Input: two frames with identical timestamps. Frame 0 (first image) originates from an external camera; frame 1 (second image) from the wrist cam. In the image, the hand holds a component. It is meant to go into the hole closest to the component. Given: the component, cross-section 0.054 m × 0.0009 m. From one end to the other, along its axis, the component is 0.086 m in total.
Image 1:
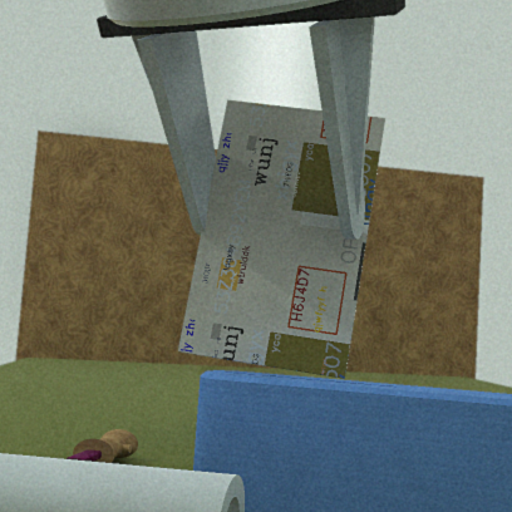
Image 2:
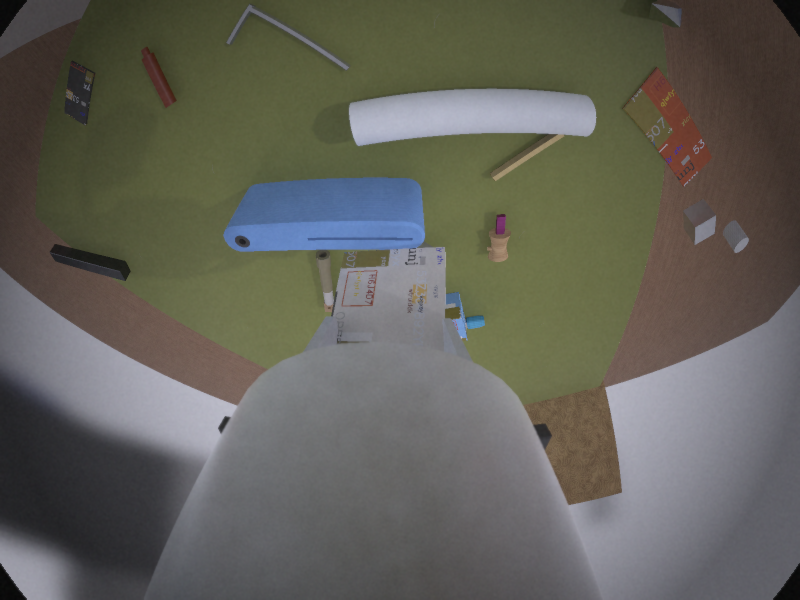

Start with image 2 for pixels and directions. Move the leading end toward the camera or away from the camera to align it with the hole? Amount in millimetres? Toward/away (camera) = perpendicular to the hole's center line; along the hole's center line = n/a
Toward, 3.5 mm

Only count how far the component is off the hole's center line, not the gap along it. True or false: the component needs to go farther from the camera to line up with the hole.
False

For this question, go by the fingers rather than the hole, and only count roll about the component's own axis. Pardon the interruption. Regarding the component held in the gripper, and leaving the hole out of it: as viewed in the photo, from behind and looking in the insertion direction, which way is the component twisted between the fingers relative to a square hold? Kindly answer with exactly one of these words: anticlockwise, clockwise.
anticlockwise

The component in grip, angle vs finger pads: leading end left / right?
Right

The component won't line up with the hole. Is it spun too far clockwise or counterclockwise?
It's spun 12° too far counterclockwise.

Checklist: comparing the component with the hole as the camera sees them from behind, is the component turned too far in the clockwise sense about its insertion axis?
No

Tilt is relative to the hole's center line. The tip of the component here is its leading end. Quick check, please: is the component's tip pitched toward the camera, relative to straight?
Yes

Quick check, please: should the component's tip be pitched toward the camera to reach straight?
No

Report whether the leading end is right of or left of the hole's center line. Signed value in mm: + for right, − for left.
18.1

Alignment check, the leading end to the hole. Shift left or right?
Left

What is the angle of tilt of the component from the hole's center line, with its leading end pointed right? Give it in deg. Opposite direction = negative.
3

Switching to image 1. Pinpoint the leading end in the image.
[260, 365]

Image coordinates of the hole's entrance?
[307, 379]

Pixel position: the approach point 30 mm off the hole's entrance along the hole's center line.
[313, 279]

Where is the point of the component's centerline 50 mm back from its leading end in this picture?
[287, 212]

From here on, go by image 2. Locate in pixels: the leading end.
[393, 249]

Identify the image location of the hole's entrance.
[358, 238]

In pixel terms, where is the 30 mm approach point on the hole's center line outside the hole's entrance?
[352, 285]

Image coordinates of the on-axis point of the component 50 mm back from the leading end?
[382, 340]

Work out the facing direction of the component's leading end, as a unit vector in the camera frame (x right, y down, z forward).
[0.08, -0.88, 0.47]

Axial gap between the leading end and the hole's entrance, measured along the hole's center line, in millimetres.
2.6 mm

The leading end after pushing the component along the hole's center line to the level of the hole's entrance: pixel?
[393, 245]

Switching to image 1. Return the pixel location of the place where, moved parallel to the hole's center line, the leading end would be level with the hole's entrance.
[259, 373]
